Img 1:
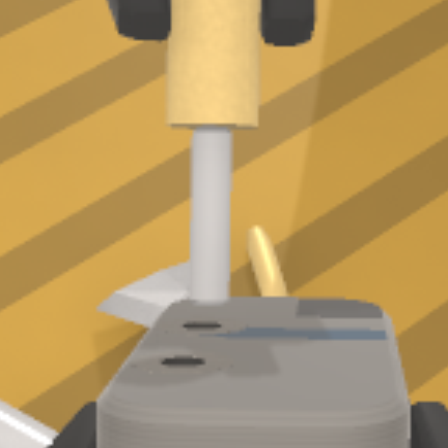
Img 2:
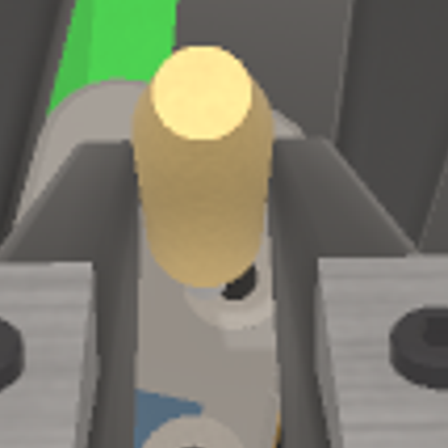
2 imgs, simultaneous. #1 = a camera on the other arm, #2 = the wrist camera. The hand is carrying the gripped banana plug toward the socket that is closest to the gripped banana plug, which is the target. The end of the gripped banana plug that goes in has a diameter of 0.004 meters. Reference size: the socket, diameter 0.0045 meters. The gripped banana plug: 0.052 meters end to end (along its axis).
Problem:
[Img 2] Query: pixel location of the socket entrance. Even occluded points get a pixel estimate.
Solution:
(233, 277)
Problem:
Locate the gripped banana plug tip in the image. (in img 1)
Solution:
(208, 305)
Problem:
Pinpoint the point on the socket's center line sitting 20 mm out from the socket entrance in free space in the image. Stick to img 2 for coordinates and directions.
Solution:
(242, 197)
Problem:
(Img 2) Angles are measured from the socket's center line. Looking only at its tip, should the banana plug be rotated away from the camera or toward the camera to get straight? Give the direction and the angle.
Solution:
Toward the camera, 6°
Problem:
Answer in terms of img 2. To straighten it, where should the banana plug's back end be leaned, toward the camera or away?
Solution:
It should be leaned away from the camera.
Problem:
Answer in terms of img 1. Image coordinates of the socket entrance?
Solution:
(182, 362)
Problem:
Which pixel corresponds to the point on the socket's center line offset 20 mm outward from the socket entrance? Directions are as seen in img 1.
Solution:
(183, 160)
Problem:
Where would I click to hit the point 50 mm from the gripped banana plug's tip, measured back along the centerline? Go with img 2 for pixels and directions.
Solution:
(202, 100)
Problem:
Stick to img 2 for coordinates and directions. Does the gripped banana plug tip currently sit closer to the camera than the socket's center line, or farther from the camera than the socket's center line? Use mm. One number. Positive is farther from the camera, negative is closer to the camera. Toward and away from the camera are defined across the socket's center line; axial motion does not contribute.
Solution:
-2.3
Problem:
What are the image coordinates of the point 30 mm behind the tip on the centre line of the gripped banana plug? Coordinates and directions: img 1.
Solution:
(214, 8)
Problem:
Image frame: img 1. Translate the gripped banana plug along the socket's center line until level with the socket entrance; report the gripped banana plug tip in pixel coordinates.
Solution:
(208, 356)
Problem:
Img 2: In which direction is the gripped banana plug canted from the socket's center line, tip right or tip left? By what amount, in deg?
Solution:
right, 1°
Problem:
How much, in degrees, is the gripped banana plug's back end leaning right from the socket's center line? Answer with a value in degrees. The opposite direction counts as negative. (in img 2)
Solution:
-1
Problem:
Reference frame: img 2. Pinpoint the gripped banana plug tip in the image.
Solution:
(205, 279)
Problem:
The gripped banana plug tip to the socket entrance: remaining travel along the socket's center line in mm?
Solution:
5.2 mm
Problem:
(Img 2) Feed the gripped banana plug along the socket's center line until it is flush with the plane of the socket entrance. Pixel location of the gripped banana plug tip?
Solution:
(204, 297)
